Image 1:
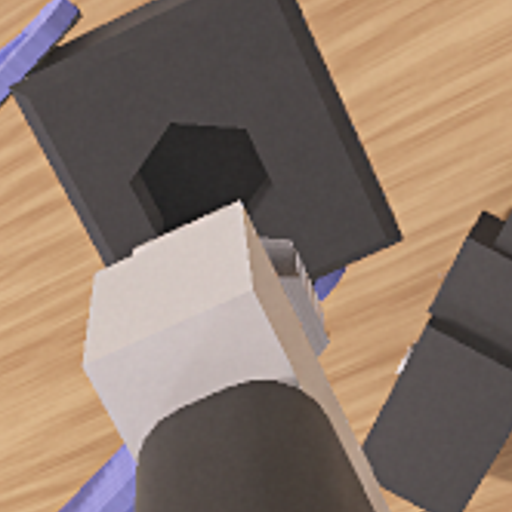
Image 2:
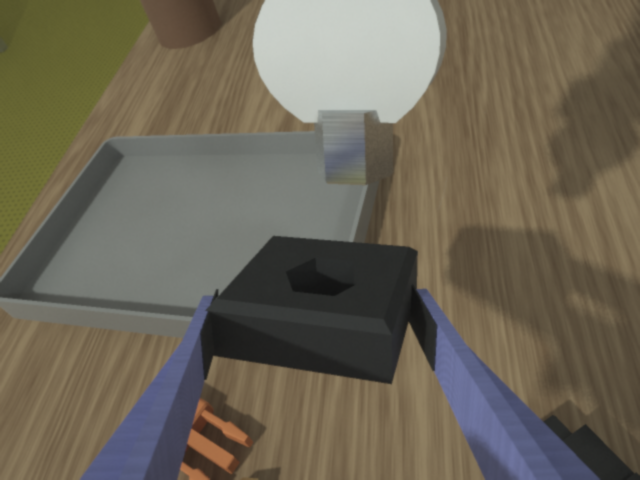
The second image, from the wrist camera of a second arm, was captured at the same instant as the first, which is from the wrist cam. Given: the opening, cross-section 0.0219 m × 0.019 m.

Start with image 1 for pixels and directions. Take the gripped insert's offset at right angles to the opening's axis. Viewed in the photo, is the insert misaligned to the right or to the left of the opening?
Right
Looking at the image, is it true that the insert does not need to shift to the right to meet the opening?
Yes
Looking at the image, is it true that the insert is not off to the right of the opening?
No
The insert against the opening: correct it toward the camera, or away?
toward the camera
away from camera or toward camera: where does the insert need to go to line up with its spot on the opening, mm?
toward camera, 7 mm
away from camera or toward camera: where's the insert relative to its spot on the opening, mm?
away from camera, 7 mm
